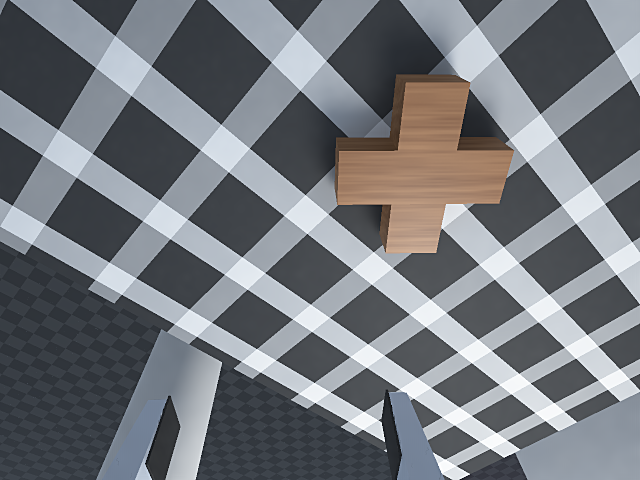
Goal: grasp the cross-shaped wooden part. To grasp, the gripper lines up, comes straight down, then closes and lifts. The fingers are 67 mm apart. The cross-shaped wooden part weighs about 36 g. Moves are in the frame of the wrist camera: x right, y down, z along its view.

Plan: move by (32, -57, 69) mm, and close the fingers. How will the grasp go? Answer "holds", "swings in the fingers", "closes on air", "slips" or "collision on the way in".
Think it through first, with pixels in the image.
Open fingertips: (290, 237) and (422, 234)
Their height above the table: 9 mm
Way in: a finger hits the cross-shaped wooden part at (426, 252).
Answer: collision on the way in

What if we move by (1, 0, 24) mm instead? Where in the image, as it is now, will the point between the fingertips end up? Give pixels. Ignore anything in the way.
(288, 381)

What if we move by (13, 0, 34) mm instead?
(319, 371)

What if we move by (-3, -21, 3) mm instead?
(273, 339)

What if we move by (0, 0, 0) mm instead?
(280, 408)

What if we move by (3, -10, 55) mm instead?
(298, 335)
